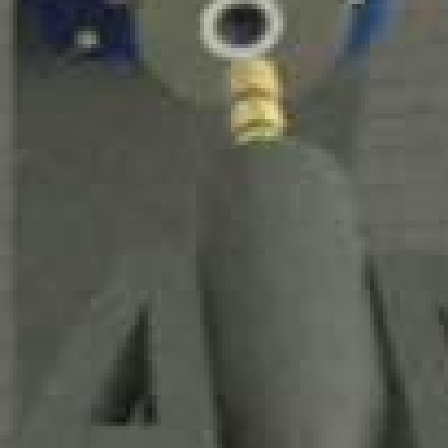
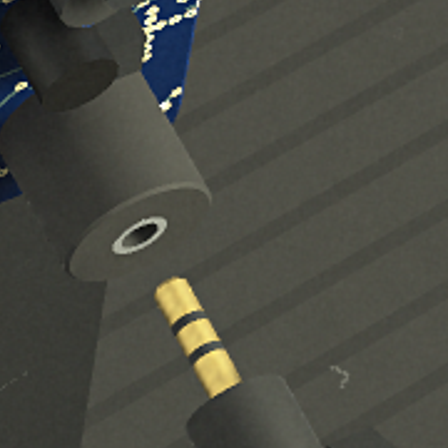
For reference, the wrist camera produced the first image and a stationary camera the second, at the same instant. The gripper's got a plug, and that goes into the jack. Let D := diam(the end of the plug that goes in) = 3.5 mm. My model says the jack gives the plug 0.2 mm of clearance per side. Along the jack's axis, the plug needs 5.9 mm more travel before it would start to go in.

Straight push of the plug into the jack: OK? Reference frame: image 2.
Yes. It's lined up and straight, so push it straight in.
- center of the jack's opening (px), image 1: x=241, y=24
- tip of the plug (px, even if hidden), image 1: x=248, y=73
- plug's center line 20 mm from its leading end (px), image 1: x=274, y=263
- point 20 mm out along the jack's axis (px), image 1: x=268, y=202
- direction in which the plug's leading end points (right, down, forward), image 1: [0.01, -0.68, 0.74]
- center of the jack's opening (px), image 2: x=139, y=235
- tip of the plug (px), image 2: x=167, y=285
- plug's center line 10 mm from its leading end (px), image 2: x=215, y=371
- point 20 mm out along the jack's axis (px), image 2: x=236, y=406
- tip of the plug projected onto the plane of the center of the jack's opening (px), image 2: x=139, y=235
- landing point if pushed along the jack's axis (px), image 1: x=241, y=24
